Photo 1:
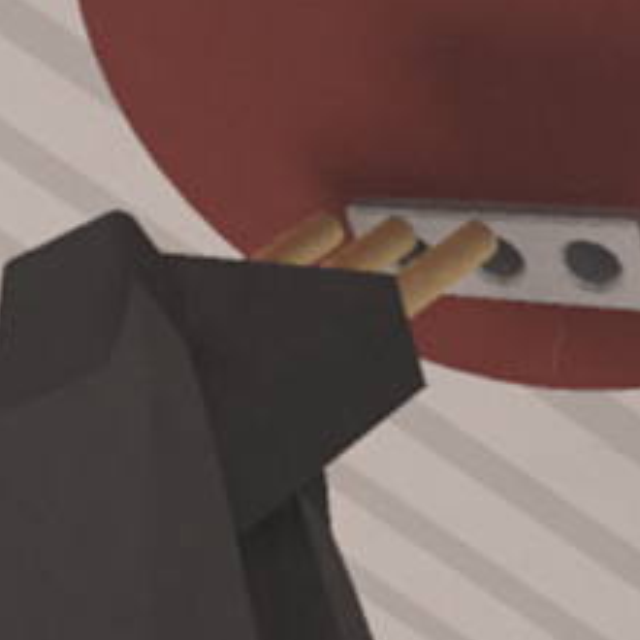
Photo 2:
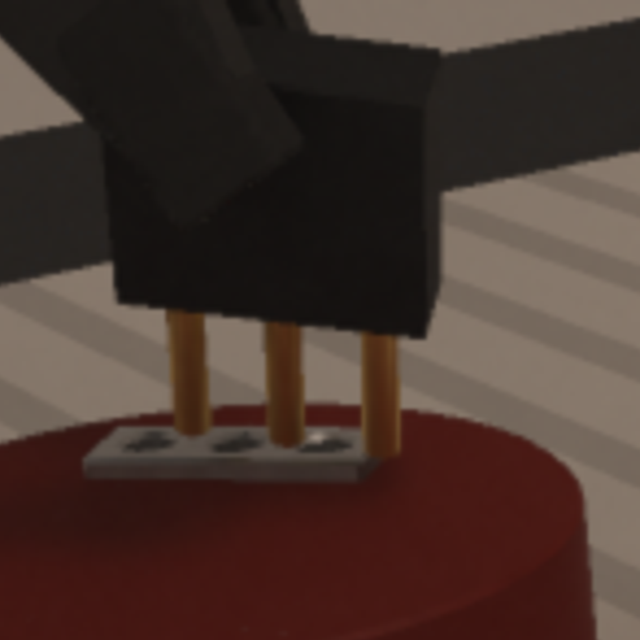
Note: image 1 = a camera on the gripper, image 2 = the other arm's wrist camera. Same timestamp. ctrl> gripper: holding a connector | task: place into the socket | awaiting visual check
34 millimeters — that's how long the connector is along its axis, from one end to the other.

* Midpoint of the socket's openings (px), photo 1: (494, 260)
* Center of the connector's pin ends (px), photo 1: (400, 233)
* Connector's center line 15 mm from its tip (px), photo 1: (275, 322)
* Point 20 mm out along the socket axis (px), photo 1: (387, 444)
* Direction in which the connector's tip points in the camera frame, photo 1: [0.70, -0.50, 0.50]
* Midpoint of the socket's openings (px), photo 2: (236, 442)
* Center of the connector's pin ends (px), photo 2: (287, 437)
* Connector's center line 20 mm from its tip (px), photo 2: (278, 221)
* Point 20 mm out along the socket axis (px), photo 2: (200, 205)
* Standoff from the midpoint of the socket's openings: 1.8 mm
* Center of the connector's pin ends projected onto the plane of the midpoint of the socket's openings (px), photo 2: (290, 458)
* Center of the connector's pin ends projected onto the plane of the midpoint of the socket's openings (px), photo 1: (410, 217)
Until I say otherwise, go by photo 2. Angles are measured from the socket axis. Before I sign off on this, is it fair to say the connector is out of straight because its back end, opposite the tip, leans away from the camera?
No
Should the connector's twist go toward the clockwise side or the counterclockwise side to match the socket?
clockwise
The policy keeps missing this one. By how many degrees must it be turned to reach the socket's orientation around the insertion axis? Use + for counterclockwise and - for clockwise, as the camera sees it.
-6.6°
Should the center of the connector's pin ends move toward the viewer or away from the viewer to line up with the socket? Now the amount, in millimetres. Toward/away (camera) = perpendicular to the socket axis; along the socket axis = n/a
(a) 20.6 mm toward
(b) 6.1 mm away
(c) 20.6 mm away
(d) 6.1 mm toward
b
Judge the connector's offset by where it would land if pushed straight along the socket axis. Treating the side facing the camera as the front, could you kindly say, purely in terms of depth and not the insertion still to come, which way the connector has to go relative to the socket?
Toward the back
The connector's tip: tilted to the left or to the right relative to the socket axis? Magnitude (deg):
4.7° left
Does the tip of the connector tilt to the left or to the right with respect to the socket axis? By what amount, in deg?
4.7° left
